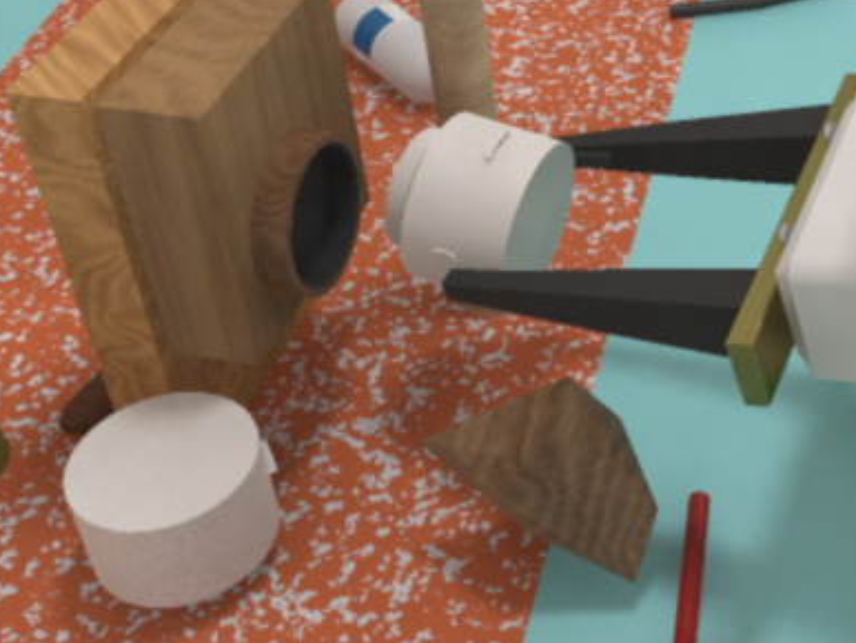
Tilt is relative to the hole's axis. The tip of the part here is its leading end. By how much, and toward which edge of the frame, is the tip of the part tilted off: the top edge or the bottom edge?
9.8° toward the top edge
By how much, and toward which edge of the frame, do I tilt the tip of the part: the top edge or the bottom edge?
9.8° toward the bottom edge
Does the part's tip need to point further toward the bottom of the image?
Yes
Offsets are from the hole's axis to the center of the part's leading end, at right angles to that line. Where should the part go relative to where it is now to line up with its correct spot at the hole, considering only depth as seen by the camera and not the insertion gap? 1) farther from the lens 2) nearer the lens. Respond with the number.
2
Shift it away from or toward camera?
Toward
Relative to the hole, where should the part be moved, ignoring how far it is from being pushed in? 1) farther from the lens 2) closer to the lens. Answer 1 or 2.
2
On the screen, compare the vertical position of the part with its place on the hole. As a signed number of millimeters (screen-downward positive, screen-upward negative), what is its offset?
-9.7 mm
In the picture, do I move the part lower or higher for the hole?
Move it lower in the picture.
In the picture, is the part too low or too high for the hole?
It's too high in the picture.
